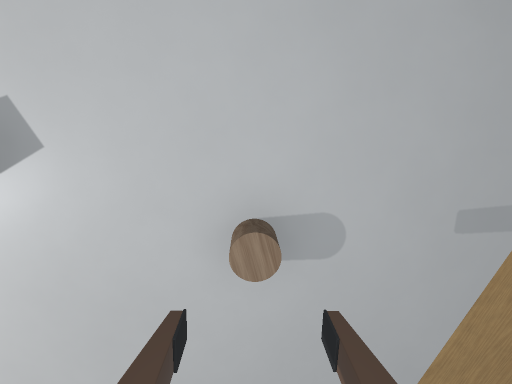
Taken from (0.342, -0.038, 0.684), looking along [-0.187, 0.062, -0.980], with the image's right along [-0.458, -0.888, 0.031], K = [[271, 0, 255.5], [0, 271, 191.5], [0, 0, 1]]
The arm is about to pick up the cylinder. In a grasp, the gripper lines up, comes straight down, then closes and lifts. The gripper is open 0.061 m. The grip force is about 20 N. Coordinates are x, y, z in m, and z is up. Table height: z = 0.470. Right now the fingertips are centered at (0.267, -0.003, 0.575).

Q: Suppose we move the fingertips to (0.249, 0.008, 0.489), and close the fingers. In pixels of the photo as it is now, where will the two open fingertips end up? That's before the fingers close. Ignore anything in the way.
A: (211, 272) and (289, 273)

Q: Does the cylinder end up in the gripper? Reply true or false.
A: false

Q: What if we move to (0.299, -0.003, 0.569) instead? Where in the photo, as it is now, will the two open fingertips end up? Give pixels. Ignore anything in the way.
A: (154, 259) and (289, 261)

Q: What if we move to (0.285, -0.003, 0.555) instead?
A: (178, 270) and (297, 271)

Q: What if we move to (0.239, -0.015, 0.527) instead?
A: (242, 299) and (336, 299)

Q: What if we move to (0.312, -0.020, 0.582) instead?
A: (164, 226) and (320, 229)

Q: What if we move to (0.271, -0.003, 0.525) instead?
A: (201, 265) and (298, 265)

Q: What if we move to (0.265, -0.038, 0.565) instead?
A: (259, 281) and (384, 282)

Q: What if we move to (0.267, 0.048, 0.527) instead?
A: (133, 306) and (230, 306)

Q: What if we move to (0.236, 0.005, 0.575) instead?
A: (207, 382) and (335, 381)
